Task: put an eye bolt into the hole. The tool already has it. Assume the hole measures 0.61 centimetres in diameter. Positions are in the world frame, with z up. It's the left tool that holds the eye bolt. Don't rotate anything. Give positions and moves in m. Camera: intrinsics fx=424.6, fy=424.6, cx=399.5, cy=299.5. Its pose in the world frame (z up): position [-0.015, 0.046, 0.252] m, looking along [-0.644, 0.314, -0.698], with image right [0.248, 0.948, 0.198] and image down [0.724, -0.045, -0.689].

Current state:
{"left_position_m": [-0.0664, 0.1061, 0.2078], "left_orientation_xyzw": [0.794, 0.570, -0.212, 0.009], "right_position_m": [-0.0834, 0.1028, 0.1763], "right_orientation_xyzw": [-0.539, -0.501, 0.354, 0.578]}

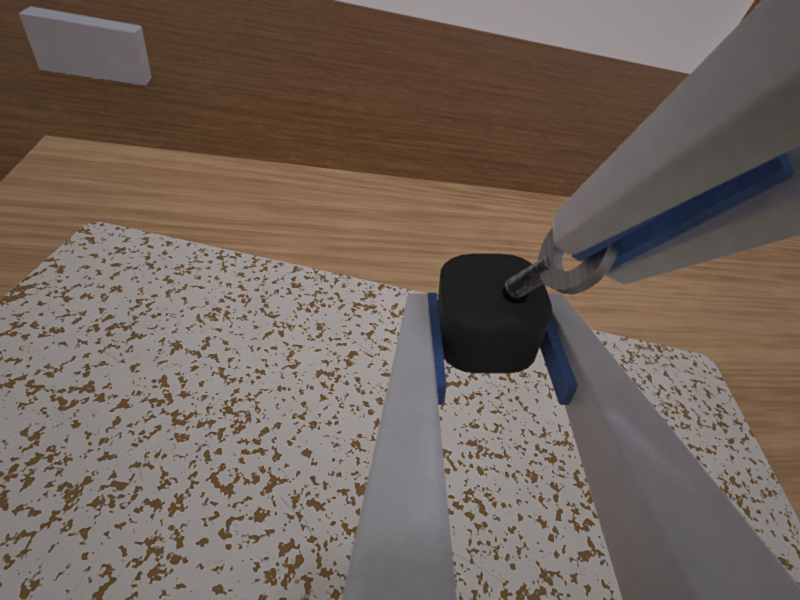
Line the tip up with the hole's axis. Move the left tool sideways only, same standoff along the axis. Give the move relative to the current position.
[0.0004, 0.0007, 0.0001]
